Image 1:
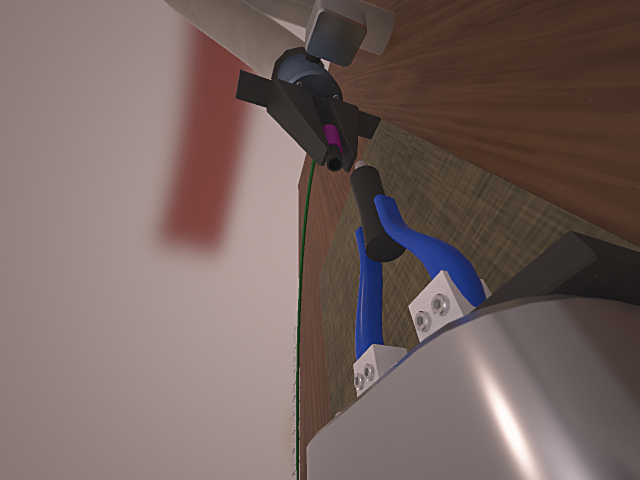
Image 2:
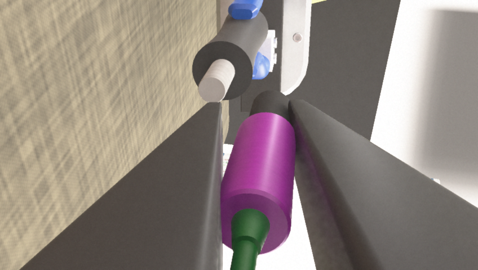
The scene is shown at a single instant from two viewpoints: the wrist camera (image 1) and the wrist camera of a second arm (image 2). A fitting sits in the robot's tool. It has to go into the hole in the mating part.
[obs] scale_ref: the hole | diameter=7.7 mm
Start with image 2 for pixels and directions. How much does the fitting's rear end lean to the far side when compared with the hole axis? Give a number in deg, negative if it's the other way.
+1
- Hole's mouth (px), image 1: [334, 164]
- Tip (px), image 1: [360, 165]
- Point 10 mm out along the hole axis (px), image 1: [336, 172]
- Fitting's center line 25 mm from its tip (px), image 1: [367, 186]
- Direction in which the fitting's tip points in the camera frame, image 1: [-0.05, -0.67, 0.74]
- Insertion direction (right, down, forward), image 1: [-0.06, -0.66, 0.75]
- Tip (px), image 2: [211, 90]
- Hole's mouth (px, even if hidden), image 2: [271, 109]
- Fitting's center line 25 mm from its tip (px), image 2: [226, 63]
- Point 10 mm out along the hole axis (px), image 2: [274, 95]
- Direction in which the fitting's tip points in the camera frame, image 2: [-0.13, 0.41, -0.90]
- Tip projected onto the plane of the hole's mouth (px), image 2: [211, 90]
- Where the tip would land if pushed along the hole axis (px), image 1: [360, 165]
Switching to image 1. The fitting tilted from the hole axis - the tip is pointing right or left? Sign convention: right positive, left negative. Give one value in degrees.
+1
